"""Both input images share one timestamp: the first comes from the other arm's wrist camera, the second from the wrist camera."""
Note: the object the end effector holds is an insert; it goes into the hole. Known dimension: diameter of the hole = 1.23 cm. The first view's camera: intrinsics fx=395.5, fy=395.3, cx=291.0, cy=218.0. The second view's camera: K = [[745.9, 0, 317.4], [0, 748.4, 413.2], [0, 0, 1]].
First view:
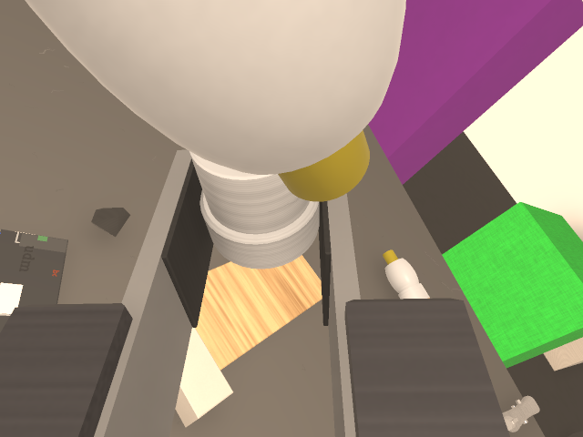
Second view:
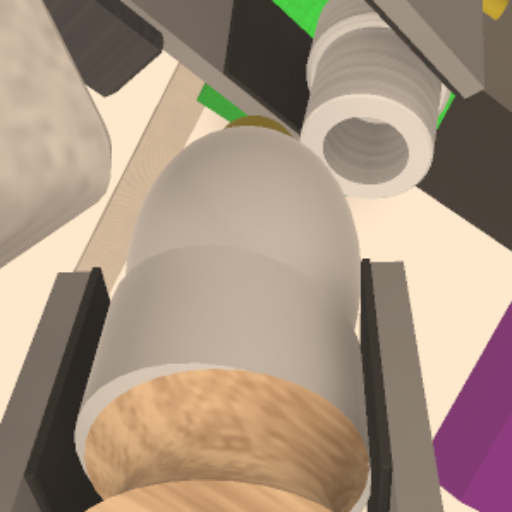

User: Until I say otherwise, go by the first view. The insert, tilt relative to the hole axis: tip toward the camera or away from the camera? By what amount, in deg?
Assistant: 4° away

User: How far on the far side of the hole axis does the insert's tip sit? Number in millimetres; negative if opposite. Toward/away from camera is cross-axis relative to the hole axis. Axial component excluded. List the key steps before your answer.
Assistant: The first view: tip at [326, 165], hole at [249, 132]
The second view: tip at [256, 154], hole at [365, 152]
Let g be the gap along the axis, d the offset away from the first view's camera, and s the offset to the right in the first view
s ≈ 10.5 mm
In the first view it looks -5.7 mm out along the axis: 0.76 g + 0.65 d - 0.07 s = -5.7
In the second view it looks -15.2 mm across the axis (right is positive): 0.78 d - 0.63 s = -15.2
Solving: g = 2.9 mm, d = -11.0 mm
Final answer: -11.0

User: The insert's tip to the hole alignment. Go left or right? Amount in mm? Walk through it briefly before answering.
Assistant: Tip at [326, 165], hole at [249, 132]
Gap along the axis ≈ 2.8 mm
Pushed straight in, it lands at [325, 179]
Its miss has a component of 72.0 px right
Scale that way ≈ 6.87 px/mm
Offset = 72.0 / 6.87 = 10.5 mm
Final answer: 10.5 mm left
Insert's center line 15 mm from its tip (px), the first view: [283, 78]
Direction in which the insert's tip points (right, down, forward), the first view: [0.36, 0.47, 0.80]
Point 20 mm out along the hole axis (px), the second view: [345, 263]
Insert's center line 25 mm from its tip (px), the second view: [247, 256]
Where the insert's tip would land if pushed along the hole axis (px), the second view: [260, 139]

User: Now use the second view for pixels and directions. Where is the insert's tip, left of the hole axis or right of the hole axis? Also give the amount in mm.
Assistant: 15.0 mm left

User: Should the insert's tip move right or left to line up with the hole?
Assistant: Right
